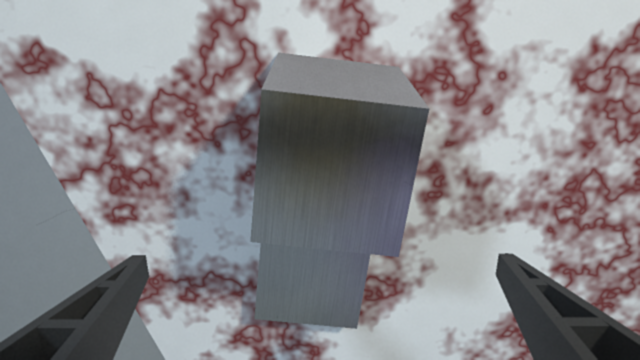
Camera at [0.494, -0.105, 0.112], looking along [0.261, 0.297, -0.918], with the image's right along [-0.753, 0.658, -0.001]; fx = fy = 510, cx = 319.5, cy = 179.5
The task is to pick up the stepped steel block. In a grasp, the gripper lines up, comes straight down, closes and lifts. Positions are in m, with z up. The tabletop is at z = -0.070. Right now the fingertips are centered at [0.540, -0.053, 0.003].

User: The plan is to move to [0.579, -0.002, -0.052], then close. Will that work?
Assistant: No.

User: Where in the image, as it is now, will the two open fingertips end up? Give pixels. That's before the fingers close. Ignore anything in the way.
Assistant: [220, 326] and [438, 325]
